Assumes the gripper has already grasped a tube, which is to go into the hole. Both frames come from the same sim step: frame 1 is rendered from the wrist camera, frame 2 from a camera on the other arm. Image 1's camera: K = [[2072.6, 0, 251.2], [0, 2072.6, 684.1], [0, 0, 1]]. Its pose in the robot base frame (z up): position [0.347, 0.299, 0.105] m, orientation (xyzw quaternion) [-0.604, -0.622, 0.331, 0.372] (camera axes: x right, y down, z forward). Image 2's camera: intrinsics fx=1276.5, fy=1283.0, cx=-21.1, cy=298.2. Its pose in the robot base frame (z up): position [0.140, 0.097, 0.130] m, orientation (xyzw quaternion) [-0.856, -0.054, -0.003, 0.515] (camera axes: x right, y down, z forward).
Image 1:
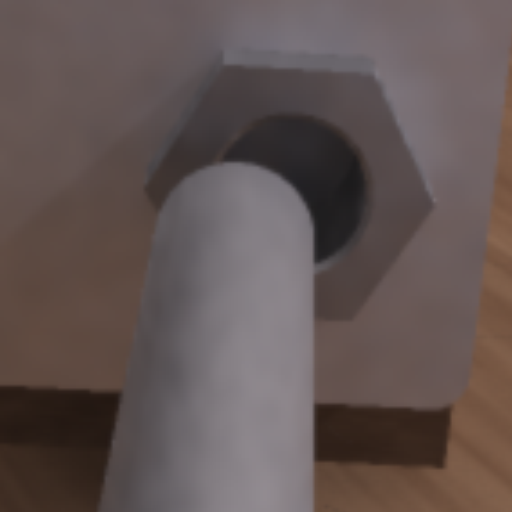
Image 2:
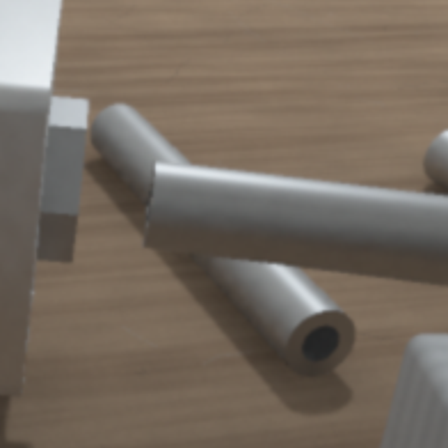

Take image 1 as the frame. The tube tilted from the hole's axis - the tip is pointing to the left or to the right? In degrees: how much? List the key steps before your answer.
Tip at (234, 241)
50 mm back along its center line: (211, 468)
If it were straight, that would be at (234, 457)
The difference has a component of 23.6 px to the left
At about 13.46 px/mm, that's 23.6 / 13.46 = 1.8 mm
Its rear end leans asin(1.8 / 50) = 2° that way, so its tip points to the right
Answer: right, 2°
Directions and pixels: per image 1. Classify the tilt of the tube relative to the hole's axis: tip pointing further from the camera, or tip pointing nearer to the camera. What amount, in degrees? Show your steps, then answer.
If it were straight, the tube would be seen about 18° from end-on
It's seen about 19° from end-on
Its rear end leans 19 - 18 = 1° further from the camera, so its tip points nearer to the camera
Answer: nearer, 1°
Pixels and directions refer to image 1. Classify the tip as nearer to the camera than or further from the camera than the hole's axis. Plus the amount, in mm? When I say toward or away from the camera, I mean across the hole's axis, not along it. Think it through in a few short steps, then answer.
Image 1: tip at (234, 241), hole at (289, 197)
Image 2: tip at (149, 204), hole at (80, 181)
Let g be the gap along the axis, d the offset away from image 1's camera, and s the offset to the right in image 1
s ≈ -5.5 mm
In image 1 it looks 3.6 mm out along the axis: 0.3 g + 0.95 d + 0.04 s = 3.6
In image 2 it looks 12.3 mm out along the axis: 1.0 g - 0.01 d - 0.02 s = 12.3
Solving: g = 12.2 mm, d = 0.2 mm
Answer: further, 0.2 mm
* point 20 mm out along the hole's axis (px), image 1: (294, 263)
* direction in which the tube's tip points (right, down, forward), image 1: [0.03, -0.52, 0.85]
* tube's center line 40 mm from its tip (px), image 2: (382, 233)
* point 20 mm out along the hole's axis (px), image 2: (193, 191)
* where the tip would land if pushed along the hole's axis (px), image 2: (79, 198)
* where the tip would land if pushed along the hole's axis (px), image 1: (234, 201)
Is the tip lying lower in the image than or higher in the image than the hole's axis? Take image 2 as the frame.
lower
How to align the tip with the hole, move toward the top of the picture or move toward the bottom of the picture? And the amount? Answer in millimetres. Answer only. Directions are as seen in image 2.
up, 2.9 mm
